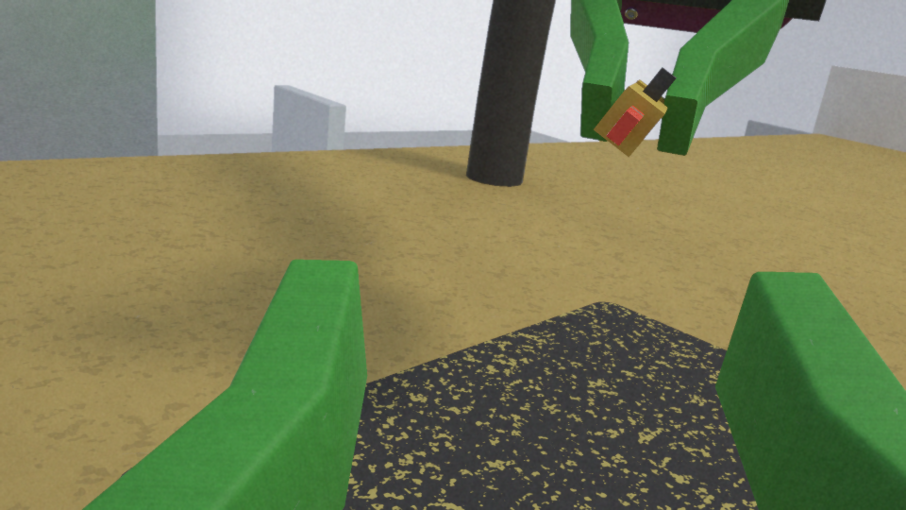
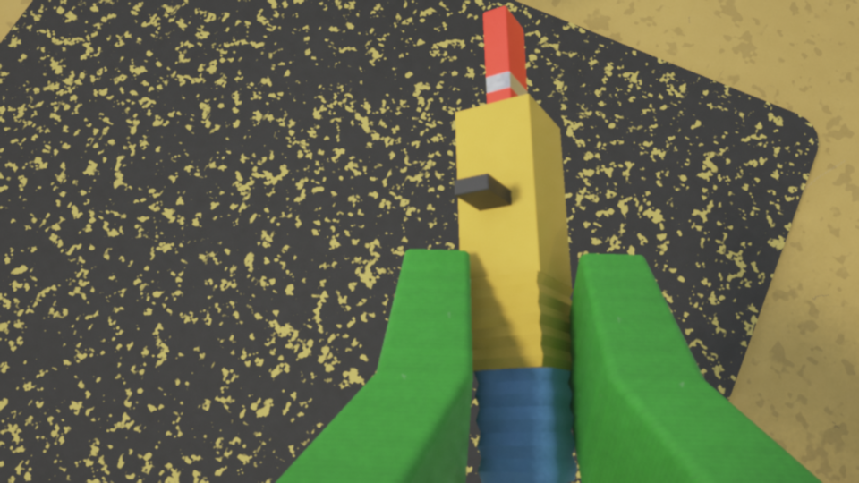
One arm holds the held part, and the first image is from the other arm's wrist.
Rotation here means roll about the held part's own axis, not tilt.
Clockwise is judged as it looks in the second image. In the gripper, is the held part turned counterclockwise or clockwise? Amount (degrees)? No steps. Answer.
Counterclockwise, 28°
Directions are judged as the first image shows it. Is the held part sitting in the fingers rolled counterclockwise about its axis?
No
